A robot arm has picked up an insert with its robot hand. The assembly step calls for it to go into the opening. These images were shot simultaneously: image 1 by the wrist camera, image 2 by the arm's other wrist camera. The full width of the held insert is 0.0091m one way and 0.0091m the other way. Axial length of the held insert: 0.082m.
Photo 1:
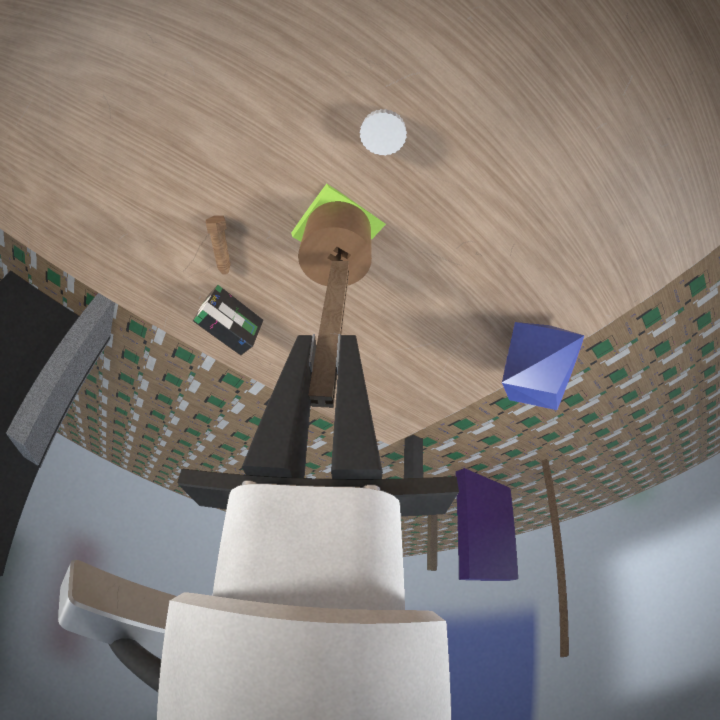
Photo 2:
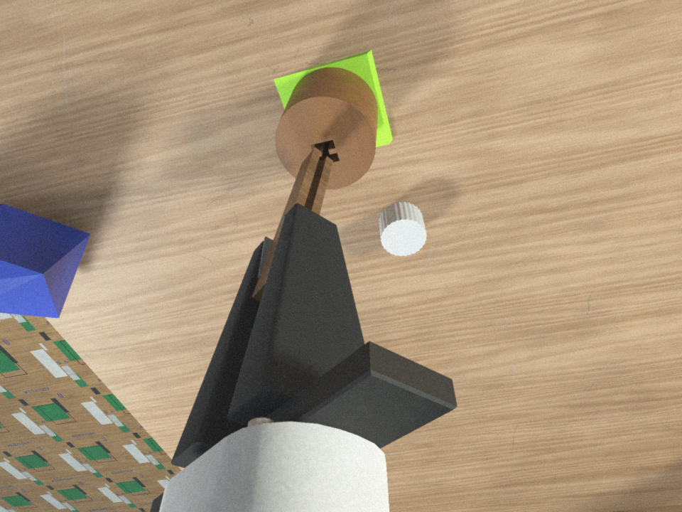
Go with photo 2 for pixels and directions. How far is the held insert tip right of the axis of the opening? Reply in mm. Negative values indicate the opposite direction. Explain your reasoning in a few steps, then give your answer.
Tip at (317, 161), opening at (325, 153)
Gap along the axis ≈ 7.9 mm
Pushed straight in, it lands at (319, 152)
Its miss has a component of 5.2 px left
Scale that way ≈ 2.43 px/mm
Offset = 5.2 / 2.43 = 2.1 mm
So: -2.1
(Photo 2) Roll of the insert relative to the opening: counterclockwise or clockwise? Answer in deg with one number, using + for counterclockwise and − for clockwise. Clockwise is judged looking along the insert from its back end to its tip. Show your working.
Across its tip, its midline runs from (308, 155) to (326, 168)
Matched to the opening, that would run from (313, 151) to (320, 171)
So it's rolled about 36° counterclockwise
So: 36
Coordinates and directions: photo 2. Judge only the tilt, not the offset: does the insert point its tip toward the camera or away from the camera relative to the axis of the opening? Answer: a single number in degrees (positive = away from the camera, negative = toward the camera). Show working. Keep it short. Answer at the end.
If it were straight, the insert would be seen about 30° from end-on
It's seen about 26° from end-on
Its back end leans 30 - 26 = 4° toward the camera, so its tip points away from the camera
So: 4
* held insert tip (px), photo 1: (340, 267)
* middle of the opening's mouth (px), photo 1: (339, 256)
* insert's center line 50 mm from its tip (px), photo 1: (330, 338)
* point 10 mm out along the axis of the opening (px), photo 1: (338, 266)
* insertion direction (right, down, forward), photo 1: [0.01, -0.78, 0.62]
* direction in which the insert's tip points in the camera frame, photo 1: [0.06, -0.81, 0.58]
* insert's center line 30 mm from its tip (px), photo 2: (305, 198)
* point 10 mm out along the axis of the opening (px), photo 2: (322, 165)
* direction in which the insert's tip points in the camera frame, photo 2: [0.10, -0.59, 0.80]
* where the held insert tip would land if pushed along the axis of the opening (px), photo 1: (341, 259)
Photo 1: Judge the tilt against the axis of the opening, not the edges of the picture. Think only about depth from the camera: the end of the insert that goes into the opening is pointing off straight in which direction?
Toward the camera
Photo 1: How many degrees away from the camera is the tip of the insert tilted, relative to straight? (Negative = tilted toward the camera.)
-3°
